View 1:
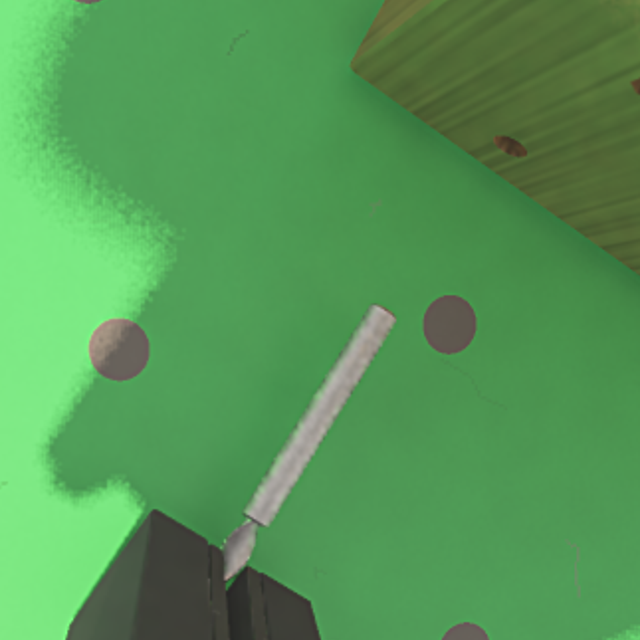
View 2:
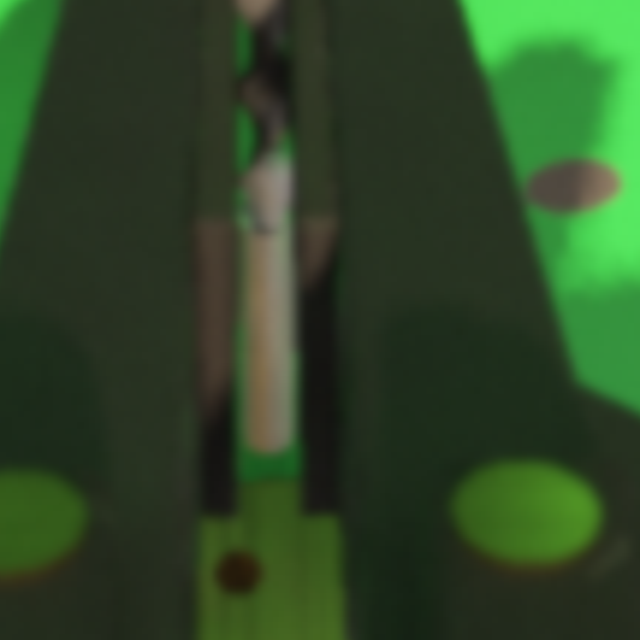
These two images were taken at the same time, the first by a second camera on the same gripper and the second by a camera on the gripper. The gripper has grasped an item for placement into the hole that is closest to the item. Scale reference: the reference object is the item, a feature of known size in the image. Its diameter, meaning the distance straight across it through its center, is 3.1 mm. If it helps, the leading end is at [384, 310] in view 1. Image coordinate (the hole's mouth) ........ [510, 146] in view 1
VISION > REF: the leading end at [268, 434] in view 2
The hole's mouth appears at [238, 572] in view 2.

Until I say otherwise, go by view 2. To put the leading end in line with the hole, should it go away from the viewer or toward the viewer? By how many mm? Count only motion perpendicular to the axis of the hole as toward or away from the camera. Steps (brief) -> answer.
View 2: leading end at [268, 434], hole at [238, 572]
View 1: leading end at [384, 310], hole at [510, 146]
Let g be the gap along the axis, d the offset away from view 2's camera, and s the offset to the right in view 2
s ≈ 3.0 mm
In view 2 it looks 8.4 mm out along the axis: 0.41 g + 0.91 d - 0.02 s = 8.4
In view 1 it looks 18.2 mm out along the axis: 0.92 g + 0.38 d - 0.1 s = 18.2
Solving: g = 20.0 mm, d = 0.3 mm
=> Toward, 0.3 mm

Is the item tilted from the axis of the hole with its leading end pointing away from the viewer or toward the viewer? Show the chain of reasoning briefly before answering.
Leading end at [268, 434]
30 mm back along its center line: [264, 147]
If it were straight, that would be at [246, 175]
The difference has a component of 27.5 px away from the viewer
At about 14.89 px/mm, that's 27.5 / 14.89 = 1.8 mm
Its rear end leans asin(1.8 / 30) = 3° that way, so its leading end points toward the viewer
=> Toward

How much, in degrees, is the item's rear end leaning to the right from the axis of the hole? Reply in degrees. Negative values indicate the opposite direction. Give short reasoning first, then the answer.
Leading end at [268, 434]
30 mm back along its center line: [264, 147]
If it were straight, that would be at [246, 175]
The difference has a component of 20.9 px to the right
At about 18.22 px/mm, that's 20.9 / 18.22 = 1.1 mm
Its rear end leans asin(1.1 / 30) = 2° that way, so its leading end points to the left
=> 2
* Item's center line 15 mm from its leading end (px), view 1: [303, 442]
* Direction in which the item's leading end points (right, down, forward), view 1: [0.53, -0.85, -0.06]
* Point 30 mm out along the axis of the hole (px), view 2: [213, 366]
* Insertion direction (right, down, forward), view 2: [0.03, 0.65, 0.76]
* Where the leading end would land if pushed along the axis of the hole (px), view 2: [279, 565]
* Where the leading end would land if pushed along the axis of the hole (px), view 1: [484, 130]

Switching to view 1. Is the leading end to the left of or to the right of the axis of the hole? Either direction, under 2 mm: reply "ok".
Left

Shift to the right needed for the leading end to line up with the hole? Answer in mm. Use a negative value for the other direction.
3.0

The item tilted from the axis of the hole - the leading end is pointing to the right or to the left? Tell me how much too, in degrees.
Right, 3 degrees

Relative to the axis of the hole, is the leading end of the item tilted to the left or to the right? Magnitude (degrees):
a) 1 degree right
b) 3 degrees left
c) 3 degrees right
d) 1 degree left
c
